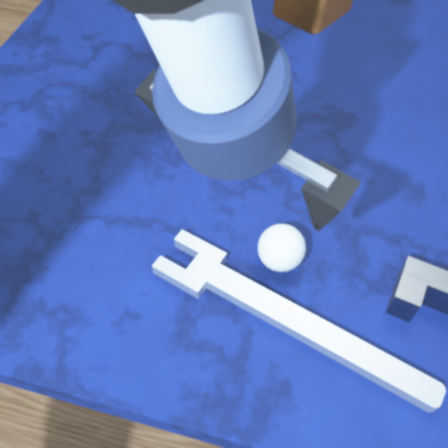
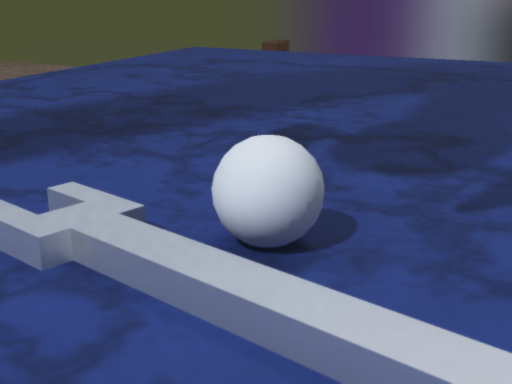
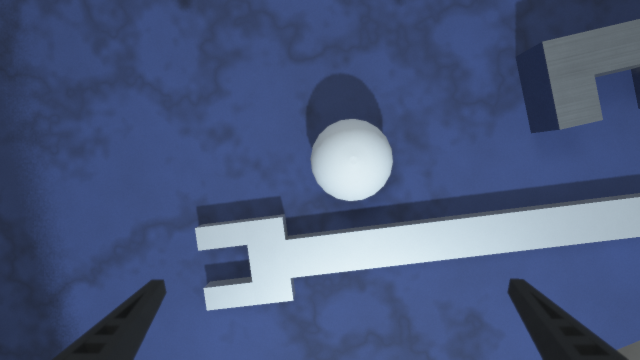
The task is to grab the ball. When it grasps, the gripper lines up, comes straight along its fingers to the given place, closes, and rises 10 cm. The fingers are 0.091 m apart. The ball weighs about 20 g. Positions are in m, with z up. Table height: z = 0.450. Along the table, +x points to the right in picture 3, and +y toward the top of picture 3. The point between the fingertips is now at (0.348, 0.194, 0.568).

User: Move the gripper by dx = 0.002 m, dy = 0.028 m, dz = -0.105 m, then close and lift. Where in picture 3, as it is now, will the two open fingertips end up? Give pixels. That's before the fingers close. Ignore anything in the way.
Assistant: (250, 171) and (427, 169)

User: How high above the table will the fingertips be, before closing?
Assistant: 0.012 m

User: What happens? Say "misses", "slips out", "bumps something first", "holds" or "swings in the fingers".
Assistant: holds

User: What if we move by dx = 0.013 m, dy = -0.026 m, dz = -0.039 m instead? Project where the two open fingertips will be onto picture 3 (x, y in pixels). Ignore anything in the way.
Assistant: (244, 322) and (497, 322)

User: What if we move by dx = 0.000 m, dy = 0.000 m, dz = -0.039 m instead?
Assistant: (208, 253) and (462, 252)

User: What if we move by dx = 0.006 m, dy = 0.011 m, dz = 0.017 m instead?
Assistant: (158, 259) and (570, 258)

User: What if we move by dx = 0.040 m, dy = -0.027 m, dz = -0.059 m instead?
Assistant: (321, 308) and (546, 308)

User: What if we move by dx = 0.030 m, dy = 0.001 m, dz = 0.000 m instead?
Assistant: (275, 283) and (625, 282)

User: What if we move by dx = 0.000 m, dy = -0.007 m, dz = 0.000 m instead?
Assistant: (165, 311) and (508, 311)
